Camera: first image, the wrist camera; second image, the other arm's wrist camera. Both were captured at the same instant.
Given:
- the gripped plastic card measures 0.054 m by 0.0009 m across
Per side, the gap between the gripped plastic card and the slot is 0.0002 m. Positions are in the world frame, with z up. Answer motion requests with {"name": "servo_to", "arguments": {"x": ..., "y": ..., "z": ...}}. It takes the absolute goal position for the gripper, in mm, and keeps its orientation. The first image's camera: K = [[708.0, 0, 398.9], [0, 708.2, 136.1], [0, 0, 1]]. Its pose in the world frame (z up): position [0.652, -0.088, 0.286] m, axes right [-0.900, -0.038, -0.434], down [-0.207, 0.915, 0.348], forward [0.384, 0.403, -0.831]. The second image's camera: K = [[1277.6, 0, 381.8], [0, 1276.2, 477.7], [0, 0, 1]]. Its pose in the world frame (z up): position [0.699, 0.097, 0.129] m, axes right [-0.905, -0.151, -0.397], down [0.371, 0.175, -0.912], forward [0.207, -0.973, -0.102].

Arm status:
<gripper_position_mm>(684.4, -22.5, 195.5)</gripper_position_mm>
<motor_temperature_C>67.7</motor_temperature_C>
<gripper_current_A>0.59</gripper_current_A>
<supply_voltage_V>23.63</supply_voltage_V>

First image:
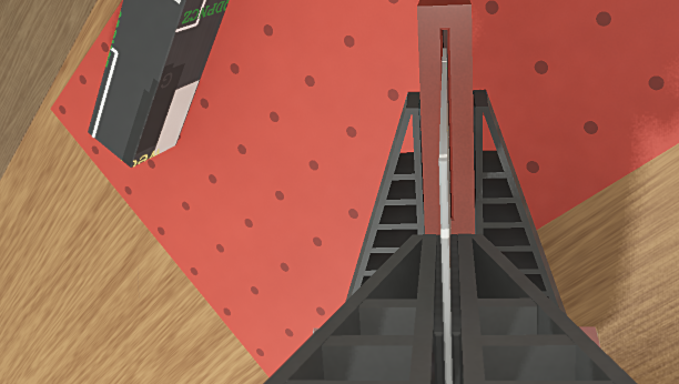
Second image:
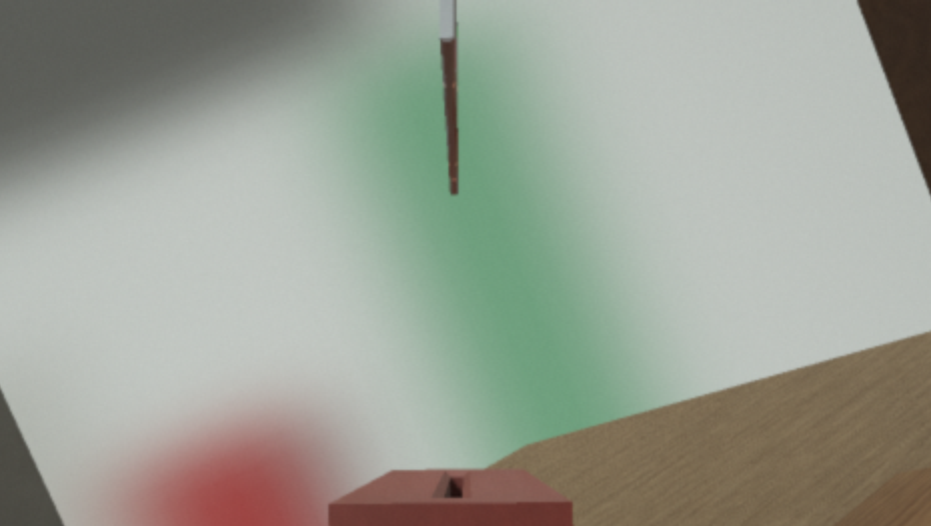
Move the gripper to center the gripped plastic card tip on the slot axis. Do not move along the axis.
{"name": "servo_to", "arguments": {"x": 684.4, "y": -22.7, "z": 195.5}}

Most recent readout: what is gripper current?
0.59 A

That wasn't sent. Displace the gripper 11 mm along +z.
{"name": "servo_to", "arguments": {"x": 684.4, "y": -22.5, "z": 206.5}}
